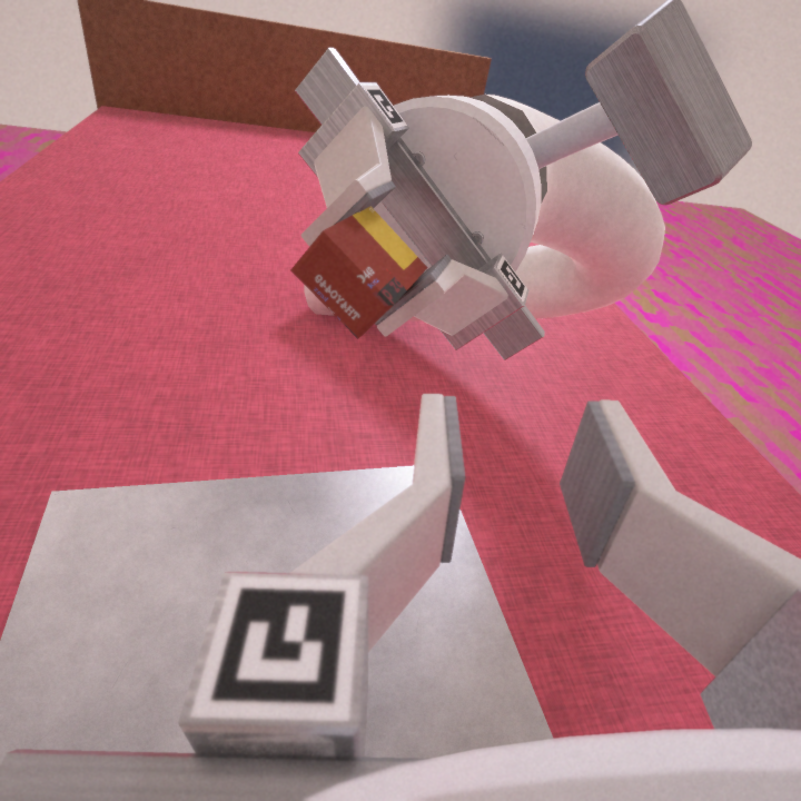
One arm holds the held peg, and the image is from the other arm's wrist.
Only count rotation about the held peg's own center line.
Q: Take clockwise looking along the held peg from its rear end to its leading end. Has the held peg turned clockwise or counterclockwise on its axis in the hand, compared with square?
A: Clockwise

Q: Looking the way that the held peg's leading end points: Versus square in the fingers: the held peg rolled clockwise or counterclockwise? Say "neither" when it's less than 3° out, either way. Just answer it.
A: Clockwise

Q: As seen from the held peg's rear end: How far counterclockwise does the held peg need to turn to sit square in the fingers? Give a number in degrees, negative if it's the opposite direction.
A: 5
